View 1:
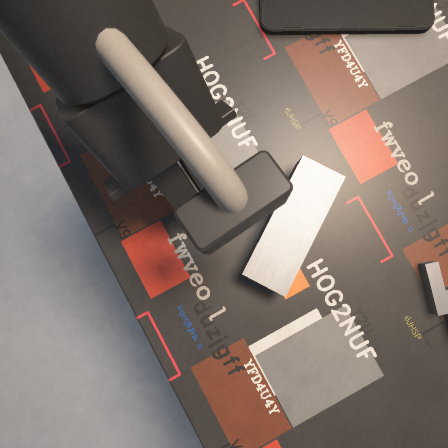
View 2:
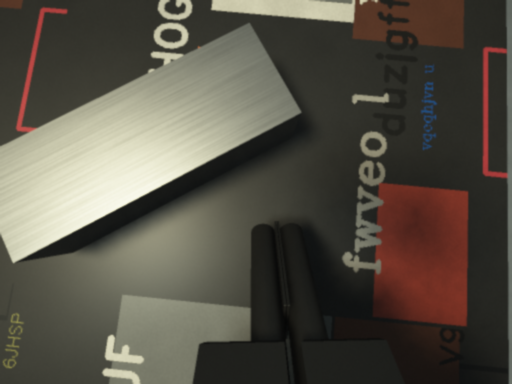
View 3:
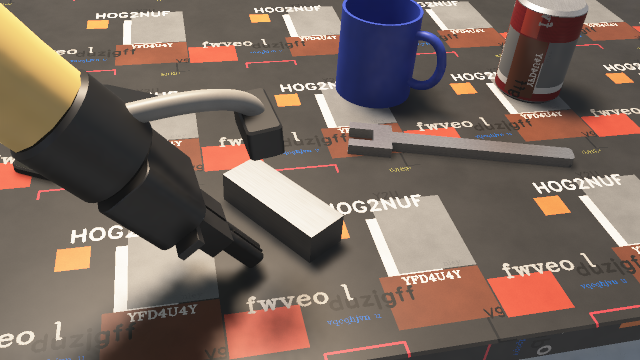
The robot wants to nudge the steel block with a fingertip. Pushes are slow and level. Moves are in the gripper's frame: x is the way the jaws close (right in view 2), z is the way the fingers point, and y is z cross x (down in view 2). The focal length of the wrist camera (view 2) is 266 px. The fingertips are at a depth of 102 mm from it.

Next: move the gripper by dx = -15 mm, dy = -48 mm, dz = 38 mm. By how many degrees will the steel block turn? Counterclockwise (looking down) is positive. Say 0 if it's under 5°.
31
